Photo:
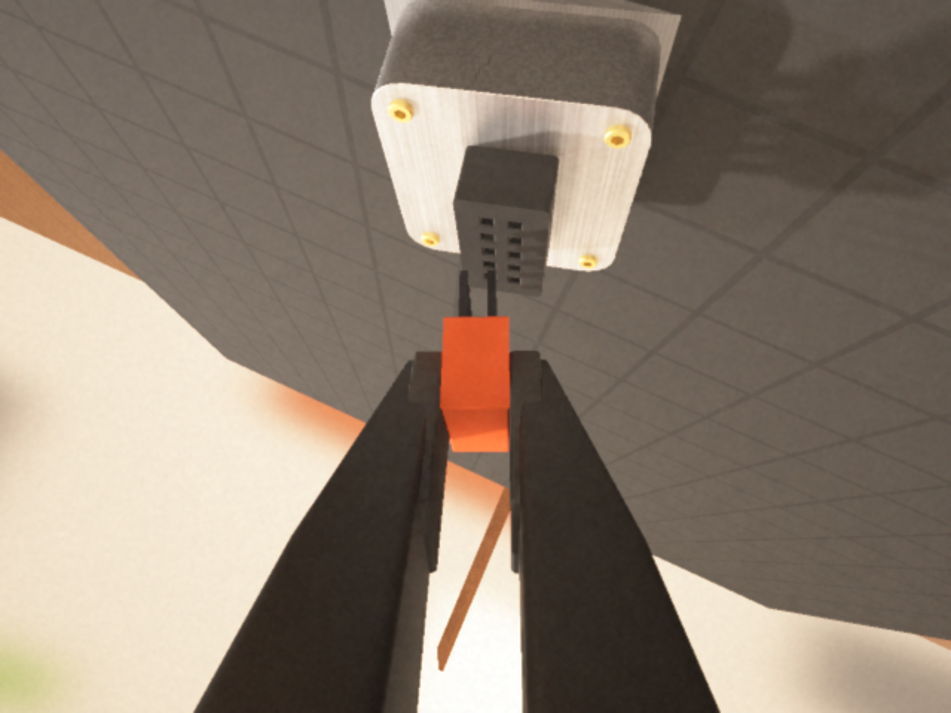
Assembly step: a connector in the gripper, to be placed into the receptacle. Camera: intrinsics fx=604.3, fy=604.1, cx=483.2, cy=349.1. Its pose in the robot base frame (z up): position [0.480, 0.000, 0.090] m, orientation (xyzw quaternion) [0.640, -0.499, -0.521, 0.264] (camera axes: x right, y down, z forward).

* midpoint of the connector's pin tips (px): (480,299)
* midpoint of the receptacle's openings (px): (501,254)
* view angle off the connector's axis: 61 degrees
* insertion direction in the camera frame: [0.18, -0.92, 0.35]
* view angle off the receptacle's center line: 60 degrees
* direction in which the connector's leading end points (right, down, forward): [0.01, -0.91, 0.42]
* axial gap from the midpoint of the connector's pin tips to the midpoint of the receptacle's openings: 7 mm
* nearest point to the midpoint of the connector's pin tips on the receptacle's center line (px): (495,287)
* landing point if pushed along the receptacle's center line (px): (486,267)
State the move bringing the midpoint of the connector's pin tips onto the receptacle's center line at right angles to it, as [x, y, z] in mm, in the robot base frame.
[6.3, -3.1, -0.7]
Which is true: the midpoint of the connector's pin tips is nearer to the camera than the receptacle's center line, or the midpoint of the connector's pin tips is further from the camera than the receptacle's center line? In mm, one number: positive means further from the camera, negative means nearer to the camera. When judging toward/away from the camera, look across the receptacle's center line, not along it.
7
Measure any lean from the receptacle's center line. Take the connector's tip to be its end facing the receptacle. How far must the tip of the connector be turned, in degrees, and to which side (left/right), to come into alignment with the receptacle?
10 degrees, right
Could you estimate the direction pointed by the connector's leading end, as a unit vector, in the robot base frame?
[-0.06, 0.40, -0.92]
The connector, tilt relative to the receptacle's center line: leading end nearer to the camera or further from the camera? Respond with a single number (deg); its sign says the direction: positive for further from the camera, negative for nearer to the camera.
5
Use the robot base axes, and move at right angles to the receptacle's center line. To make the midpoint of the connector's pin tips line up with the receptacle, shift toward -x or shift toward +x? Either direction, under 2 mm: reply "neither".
+x
